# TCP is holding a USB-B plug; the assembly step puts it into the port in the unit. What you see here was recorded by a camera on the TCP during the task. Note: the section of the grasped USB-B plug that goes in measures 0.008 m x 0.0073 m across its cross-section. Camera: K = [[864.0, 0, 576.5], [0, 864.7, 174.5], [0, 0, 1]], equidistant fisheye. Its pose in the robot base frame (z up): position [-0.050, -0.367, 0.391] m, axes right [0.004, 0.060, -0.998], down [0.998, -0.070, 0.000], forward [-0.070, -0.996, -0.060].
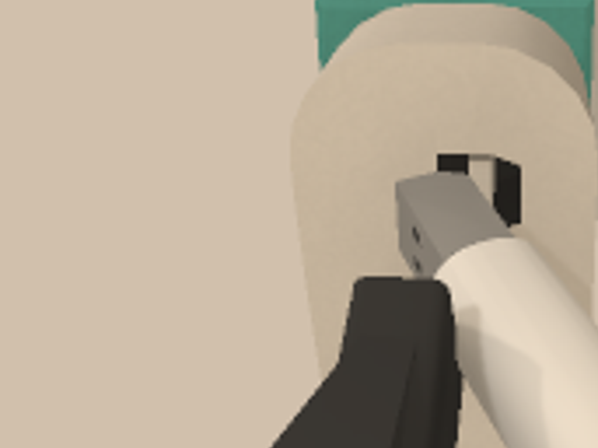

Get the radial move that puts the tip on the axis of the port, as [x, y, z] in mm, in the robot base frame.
[-0.1, 0.1, -4.4]

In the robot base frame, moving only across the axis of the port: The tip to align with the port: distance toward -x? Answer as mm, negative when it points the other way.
0.1

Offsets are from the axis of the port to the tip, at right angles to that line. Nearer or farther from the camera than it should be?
farther

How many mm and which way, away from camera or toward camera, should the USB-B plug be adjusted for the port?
0.9 mm toward the camera.

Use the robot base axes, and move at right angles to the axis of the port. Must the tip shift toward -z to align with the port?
yes

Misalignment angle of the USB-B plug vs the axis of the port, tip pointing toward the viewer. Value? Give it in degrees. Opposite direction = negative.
6

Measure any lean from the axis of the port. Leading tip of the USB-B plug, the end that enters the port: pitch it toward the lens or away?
Away

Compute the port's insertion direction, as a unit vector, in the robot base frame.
[-0.48, -0.88, 0.00]

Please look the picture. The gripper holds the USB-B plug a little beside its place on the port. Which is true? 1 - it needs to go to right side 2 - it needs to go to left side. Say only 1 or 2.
1

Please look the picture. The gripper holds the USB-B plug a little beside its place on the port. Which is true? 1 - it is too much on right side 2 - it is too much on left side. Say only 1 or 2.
2
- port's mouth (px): [479, 194]
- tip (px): [432, 205]
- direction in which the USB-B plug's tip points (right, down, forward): [-0.48, -0.53, 0.70]
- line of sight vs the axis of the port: 26 degrees
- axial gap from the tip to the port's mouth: 2.1 mm
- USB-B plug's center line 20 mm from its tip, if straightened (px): [407, 325]
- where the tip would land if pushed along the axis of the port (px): [434, 196]
